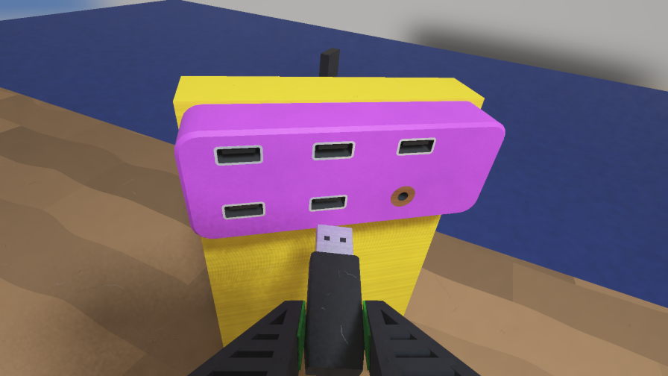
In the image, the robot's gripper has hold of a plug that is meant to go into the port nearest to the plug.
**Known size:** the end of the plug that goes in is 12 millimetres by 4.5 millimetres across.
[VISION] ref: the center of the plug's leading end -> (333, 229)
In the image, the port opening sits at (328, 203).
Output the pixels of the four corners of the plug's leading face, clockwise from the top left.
(317, 223), (352, 227), (349, 235), (315, 231)
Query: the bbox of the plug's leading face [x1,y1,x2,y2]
[315, 223, 352, 235]
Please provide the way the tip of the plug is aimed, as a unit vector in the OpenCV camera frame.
[0.00, -0.70, 0.72]
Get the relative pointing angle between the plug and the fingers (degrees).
32°
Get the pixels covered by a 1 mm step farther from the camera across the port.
2.1
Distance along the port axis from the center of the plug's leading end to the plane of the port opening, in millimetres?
9.3 mm
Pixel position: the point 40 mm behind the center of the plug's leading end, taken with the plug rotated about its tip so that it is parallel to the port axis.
(372, 339)
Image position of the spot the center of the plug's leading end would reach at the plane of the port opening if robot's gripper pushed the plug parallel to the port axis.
(327, 212)
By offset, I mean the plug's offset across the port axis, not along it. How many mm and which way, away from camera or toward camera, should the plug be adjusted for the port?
4.1 mm toward the camera.
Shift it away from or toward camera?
Toward
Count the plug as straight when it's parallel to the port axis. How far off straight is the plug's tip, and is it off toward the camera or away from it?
3°, toward the camera
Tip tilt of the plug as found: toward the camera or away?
As found, the tip is tilted 3° toward the camera.
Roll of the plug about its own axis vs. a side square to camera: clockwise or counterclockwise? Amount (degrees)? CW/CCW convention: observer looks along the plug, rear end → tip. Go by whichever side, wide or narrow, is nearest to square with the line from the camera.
Clockwise, 10°
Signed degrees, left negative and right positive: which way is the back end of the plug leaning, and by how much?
-15°
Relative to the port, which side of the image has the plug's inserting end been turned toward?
Right
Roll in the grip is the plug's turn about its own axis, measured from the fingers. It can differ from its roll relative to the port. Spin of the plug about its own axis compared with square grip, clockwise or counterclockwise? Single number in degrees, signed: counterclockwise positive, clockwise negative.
-10
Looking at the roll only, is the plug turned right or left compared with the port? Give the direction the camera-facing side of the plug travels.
Right
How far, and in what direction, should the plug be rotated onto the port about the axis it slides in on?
4 degrees counterclockwise
